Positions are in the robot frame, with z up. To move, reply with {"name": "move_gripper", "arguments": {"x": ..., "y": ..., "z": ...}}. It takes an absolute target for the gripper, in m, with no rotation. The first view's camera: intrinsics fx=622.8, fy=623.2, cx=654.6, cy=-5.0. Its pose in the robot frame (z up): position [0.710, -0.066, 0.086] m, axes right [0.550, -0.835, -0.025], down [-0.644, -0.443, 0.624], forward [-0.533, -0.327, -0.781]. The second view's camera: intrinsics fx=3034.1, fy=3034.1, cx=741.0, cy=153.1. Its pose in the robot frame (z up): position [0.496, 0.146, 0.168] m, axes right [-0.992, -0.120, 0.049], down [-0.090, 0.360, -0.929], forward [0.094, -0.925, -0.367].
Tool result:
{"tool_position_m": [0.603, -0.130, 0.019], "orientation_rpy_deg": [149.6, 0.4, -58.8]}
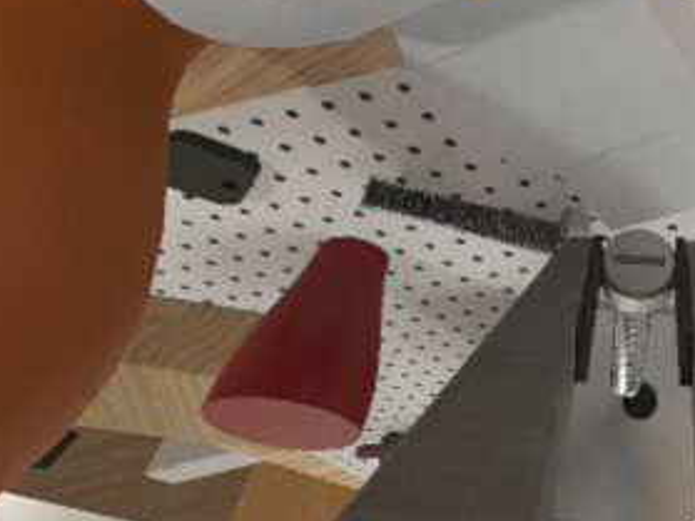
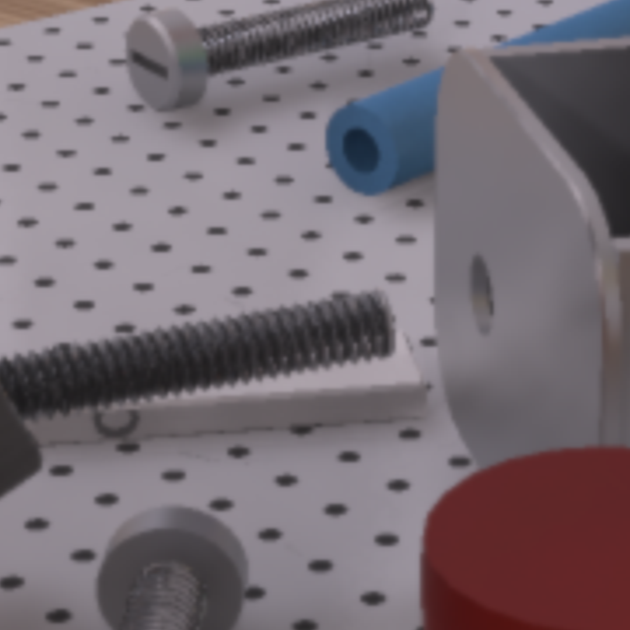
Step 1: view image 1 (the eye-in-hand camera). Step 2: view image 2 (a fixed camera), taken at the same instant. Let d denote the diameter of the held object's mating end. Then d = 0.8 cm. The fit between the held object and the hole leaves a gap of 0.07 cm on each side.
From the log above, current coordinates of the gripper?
[0.603, -0.130, 0.019]
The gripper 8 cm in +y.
{"name": "move_gripper", "arguments": {"x": 0.603, "y": -0.050, "z": 0.019}}
